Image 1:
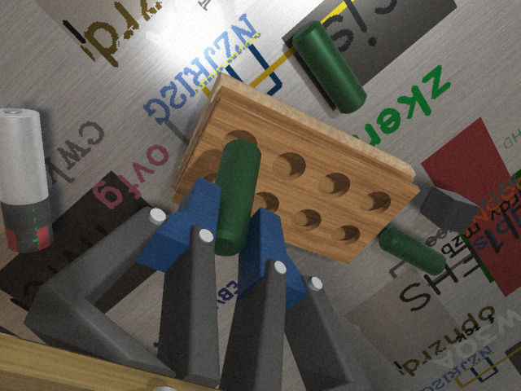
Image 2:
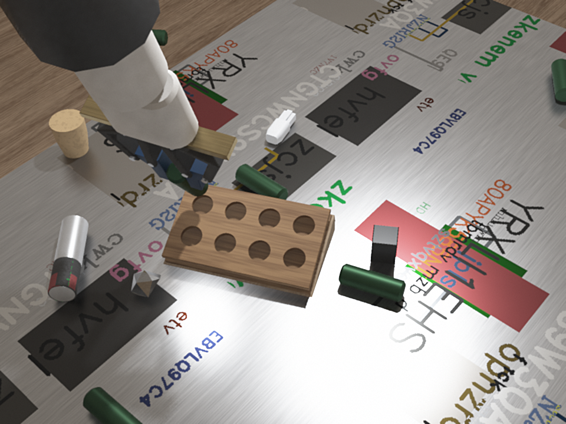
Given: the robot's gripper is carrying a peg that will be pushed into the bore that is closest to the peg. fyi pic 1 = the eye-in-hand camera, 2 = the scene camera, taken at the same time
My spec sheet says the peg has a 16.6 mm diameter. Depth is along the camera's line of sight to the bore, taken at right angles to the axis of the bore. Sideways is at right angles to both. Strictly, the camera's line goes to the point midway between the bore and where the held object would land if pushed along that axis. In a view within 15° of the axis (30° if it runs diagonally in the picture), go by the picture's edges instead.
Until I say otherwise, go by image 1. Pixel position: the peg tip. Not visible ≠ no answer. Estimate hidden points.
(243, 150)
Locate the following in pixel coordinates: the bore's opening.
(239, 145)
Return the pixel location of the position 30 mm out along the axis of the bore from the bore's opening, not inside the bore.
(238, 182)
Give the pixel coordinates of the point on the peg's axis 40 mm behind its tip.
(226, 226)
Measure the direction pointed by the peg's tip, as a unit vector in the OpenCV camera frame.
[0.13, -0.78, 0.62]
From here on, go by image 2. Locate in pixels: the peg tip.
(198, 186)
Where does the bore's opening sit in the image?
(202, 204)
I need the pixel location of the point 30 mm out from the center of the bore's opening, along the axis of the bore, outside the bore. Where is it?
(193, 187)
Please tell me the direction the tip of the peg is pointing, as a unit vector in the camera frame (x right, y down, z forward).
[0.22, 0.18, 0.96]
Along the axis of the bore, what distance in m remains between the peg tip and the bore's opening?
0.016 m
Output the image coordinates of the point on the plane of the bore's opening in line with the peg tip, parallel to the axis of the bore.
(203, 196)
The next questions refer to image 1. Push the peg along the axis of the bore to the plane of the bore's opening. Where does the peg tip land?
(243, 132)
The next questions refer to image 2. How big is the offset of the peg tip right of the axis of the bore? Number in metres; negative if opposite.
0.004
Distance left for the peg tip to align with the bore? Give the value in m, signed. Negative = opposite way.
0.004
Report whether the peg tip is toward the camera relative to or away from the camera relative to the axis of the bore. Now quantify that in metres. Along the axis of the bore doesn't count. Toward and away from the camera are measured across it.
away, 0.007 m
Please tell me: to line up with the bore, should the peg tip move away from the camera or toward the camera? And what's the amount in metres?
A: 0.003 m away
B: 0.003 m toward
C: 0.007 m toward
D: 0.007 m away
C
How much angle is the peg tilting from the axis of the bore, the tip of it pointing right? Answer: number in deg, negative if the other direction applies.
11.6
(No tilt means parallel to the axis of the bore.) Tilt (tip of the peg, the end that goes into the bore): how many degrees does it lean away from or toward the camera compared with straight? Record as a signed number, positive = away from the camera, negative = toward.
10.2°
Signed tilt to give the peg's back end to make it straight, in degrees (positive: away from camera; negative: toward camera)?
+10.2°
